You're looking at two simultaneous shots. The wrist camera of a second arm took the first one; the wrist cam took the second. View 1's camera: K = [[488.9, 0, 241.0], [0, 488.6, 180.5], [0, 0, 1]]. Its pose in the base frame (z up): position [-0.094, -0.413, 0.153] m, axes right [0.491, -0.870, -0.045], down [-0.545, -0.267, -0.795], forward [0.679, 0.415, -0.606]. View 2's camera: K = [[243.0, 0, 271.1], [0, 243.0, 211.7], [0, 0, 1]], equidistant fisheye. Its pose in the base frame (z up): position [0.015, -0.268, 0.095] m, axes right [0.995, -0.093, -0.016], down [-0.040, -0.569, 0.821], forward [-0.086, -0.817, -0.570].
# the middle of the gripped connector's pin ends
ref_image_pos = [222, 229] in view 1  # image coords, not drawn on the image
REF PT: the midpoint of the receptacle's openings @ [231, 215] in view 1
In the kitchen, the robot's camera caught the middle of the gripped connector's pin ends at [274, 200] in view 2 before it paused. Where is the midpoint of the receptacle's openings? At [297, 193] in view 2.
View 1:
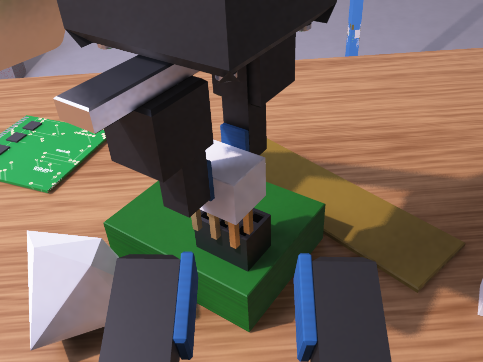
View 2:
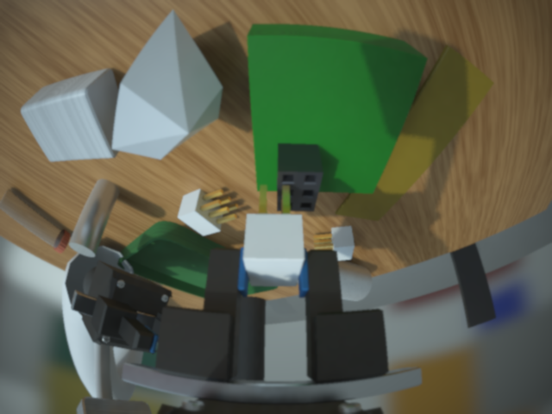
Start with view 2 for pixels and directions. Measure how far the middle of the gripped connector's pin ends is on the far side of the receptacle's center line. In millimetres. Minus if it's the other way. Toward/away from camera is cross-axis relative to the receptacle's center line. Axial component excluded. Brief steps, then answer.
View 2: tip at [274, 200], receptacle at [297, 193]
View 1: tip at [222, 229], receptacle at [231, 215]
Let g be the gap along the axis, d the offset away from view 2's camera, and s the offset to the right in view 2
s ≈ -9.1 mm
In view 2 it looks 2.2 mm out along the axis: 0.78 g + 0.63 d + 0.04 s = 2.2
In view 1 it looks -4.7 mm out along the axis: 0.75 g - 0.38 d + 0.54 s = -4.7
Solving: g = 1.4 mm, d = 2.3 mm
Answer: 2.3
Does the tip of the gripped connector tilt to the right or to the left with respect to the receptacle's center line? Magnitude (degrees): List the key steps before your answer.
Tip at [274, 200]
30 mm back along its center line: [273, 275]
If it were straight, that would be at [273, 275]
The difference has a component of 0.0 px to the left
At about 3.1 px/mm, that's 0.0 / 3.1 = 0.0 mm
Its rear end leans asin(0.0 / 30) = 0° that way
Answer: 0 degrees
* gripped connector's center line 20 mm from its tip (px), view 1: [218, 184]
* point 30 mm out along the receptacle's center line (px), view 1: [226, 146]
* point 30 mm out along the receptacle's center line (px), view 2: [301, 267]
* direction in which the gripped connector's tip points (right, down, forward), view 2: [0.02, -0.82, 0.57]
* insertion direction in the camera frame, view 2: [0.02, -0.82, 0.57]
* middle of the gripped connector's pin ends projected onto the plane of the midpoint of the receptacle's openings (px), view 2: [274, 197]
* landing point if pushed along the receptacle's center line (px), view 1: [223, 232]
